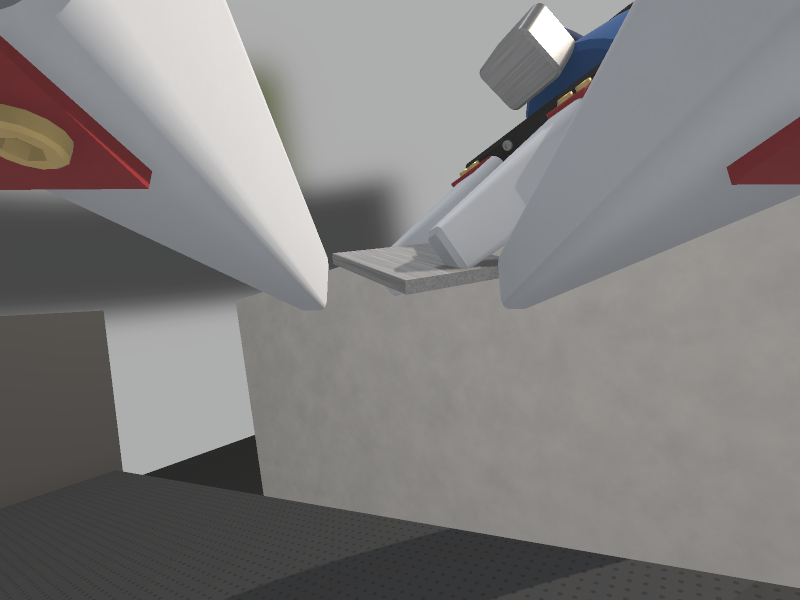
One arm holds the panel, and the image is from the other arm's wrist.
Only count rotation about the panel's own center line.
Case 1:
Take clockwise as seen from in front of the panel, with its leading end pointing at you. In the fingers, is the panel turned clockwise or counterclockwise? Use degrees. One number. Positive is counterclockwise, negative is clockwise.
-22
